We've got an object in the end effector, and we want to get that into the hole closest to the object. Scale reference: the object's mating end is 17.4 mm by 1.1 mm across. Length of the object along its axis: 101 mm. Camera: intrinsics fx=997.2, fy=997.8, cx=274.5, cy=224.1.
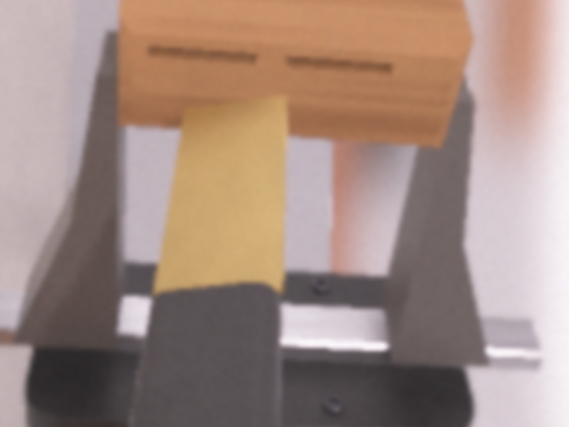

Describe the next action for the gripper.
Tilt the object's rear end 3 degrees right and 5 degrees farther from the camera, pivoting on its tip. Roll it 16 degrees clockwise, as seen from its rear end. Move the object 6 mm left and 4 mm closer to the camera. Then push it straight in.
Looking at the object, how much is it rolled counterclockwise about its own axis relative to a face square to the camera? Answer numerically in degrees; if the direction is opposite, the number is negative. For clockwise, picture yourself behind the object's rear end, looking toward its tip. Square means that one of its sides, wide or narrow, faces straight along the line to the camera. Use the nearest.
16
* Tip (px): (235, 103)
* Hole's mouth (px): (201, 55)
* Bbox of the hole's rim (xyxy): [146, 45, 257, 64]
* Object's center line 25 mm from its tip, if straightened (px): (234, 209)
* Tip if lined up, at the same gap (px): (200, 84)
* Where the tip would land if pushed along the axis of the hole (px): (236, 73)
